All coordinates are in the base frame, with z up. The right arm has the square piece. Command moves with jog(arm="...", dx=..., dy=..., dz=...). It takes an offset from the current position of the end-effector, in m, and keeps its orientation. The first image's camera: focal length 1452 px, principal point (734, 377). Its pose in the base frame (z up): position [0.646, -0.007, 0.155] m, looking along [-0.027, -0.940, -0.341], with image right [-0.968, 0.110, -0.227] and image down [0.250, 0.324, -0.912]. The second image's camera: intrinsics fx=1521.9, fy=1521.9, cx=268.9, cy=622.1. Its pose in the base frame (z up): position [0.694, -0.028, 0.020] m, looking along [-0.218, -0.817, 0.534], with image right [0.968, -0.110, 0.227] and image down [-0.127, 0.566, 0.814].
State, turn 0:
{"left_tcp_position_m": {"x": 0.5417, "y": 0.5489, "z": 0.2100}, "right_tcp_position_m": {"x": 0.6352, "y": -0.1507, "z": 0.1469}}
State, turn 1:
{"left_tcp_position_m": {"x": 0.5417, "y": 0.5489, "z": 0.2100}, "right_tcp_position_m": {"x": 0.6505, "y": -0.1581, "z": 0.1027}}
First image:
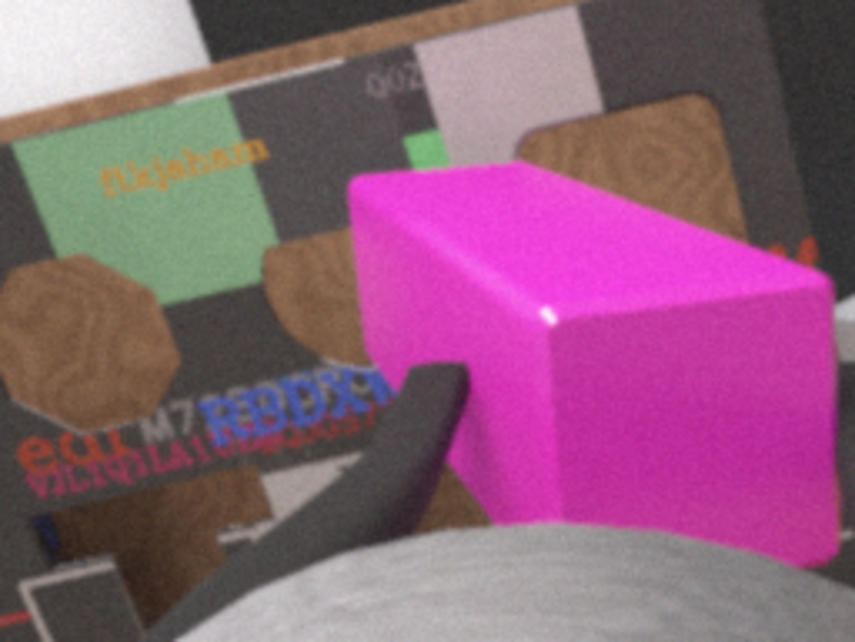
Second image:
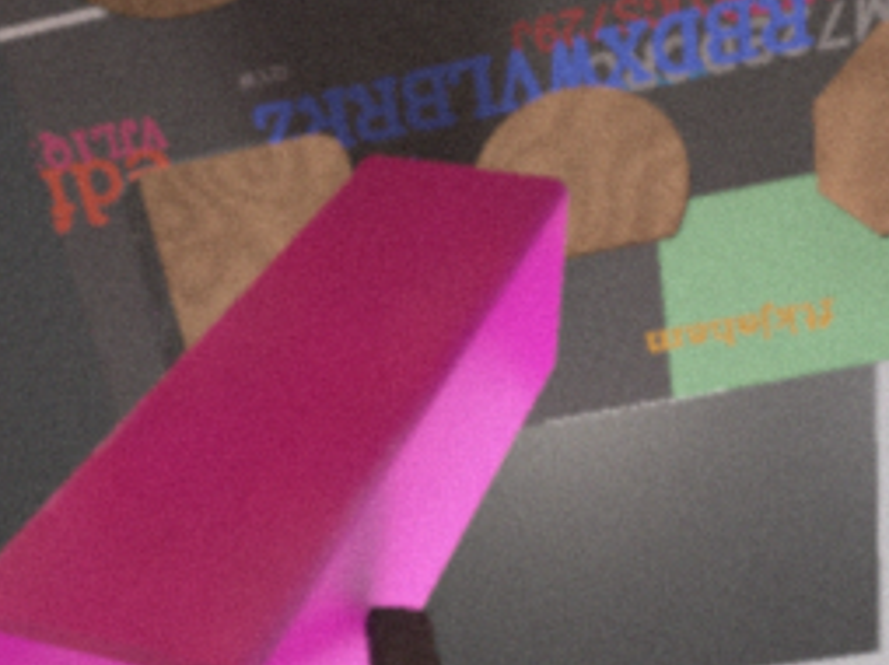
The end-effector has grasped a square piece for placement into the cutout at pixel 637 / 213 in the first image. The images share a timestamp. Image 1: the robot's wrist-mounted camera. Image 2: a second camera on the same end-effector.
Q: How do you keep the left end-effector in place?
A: jog(arm="left", dx=0.0000, dy=0.0000, dz=0.0000)
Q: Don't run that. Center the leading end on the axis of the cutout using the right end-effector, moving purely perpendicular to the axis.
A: jog(arm="right", dx=-0.0308, dy=0.0020, dz=-0.0022)
